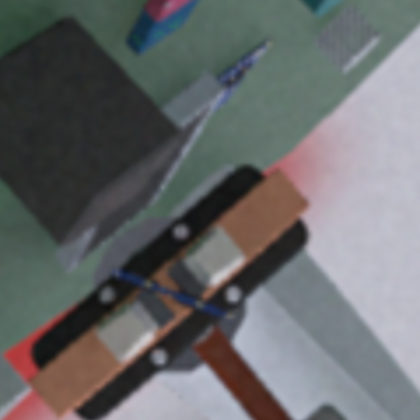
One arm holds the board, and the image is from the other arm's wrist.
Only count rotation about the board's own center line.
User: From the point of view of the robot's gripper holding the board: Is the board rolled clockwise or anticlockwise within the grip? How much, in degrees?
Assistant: clockwise, 28°
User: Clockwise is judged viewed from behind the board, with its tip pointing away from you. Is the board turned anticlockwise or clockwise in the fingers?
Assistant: clockwise
